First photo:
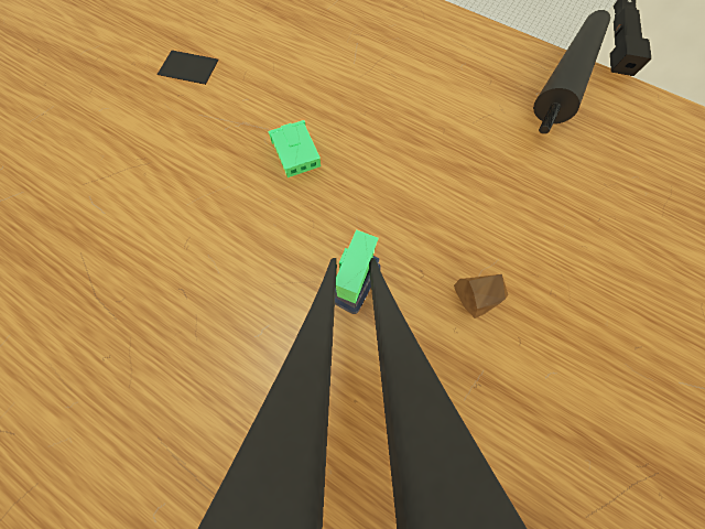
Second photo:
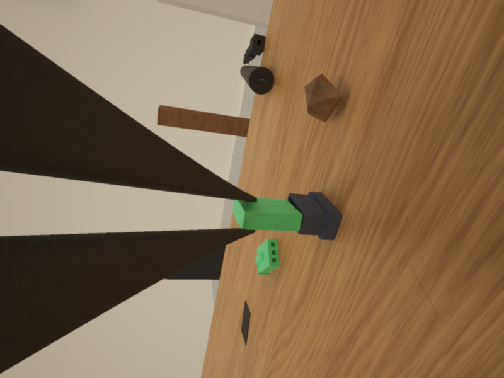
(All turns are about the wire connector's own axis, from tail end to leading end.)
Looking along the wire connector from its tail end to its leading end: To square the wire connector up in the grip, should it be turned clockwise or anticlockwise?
anticlockwise
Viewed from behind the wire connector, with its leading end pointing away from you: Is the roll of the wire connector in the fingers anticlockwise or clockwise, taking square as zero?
clockwise
